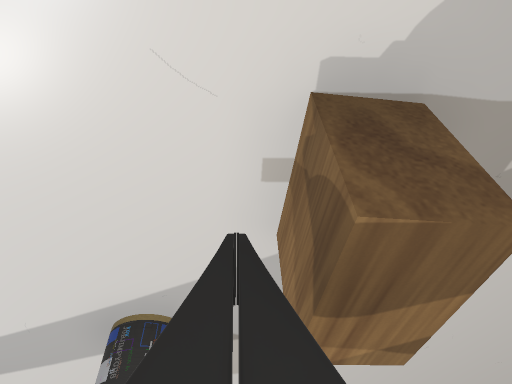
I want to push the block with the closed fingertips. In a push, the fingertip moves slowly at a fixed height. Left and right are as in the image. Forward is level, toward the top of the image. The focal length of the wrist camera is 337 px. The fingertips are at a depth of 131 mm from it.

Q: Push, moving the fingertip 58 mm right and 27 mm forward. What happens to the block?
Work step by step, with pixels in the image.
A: The push goes from [236, 237] to [404, 179].
In the image, it goes mostly right.
The center of mass is at [358, 232]. Projected to the push's height, it's at [367, 257].
The push's line passes above the center of mass.
Pushing right, above the center of mass, turns it clockwise.
Answer: It slides, and turns clockwise by about 35° (seen from above).

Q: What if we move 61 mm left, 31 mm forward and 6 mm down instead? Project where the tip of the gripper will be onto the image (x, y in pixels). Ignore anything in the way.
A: [51, 169]

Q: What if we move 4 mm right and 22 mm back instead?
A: [247, 271]
